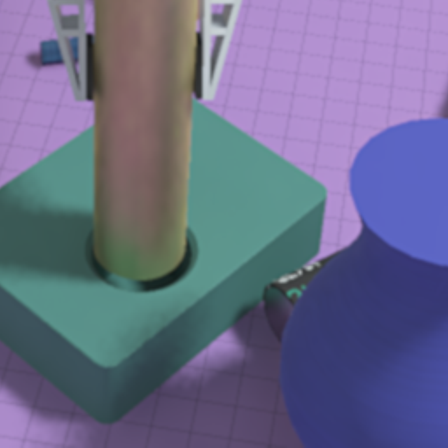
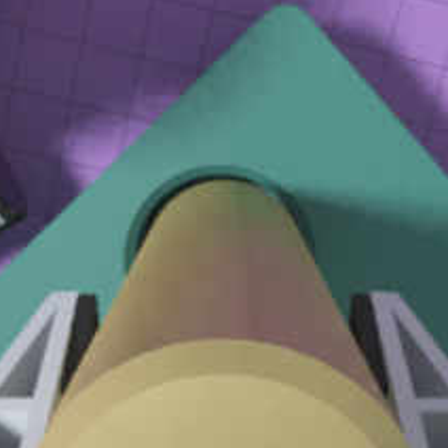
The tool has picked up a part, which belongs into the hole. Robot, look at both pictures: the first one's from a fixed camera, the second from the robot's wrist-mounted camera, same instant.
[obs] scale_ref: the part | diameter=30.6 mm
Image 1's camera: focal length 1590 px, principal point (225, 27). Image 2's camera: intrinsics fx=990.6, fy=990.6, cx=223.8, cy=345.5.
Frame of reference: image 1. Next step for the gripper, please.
It's lined up and straight, so slide it straight in.
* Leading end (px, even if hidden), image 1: (139, 249)
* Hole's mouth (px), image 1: (141, 249)
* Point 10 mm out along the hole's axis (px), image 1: (142, 228)
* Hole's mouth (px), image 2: (220, 262)
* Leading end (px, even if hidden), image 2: (224, 258)
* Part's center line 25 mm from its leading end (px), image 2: (224, 282)
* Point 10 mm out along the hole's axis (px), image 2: (220, 271)
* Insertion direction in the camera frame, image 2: [0.00, -0.25, 0.97]
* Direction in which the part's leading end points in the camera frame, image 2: [0.00, -0.25, 0.97]
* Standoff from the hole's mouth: 1 mm
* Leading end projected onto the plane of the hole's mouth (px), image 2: (224, 256)
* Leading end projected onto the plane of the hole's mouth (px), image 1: (139, 251)
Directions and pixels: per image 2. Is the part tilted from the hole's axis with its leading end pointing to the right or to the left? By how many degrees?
0°
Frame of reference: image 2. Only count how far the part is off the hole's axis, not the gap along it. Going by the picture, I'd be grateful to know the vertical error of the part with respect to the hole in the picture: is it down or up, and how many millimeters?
Up, 1 mm
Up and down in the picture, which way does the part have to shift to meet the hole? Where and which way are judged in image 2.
Down
